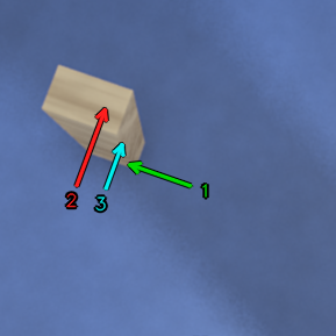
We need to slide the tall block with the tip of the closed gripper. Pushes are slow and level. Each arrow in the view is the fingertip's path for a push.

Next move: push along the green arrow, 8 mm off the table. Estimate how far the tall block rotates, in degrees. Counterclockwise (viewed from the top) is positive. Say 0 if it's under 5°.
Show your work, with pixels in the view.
The push goes from (190, 185) to (130, 164).
In the view, it goes mostly left.
The center of mass is at (106, 129). Projected to the push's height, it's at (116, 146).
The push's line passes below the center of mass.
Pushing left, below the center of mass, turns it clockwise.
Answer: -7
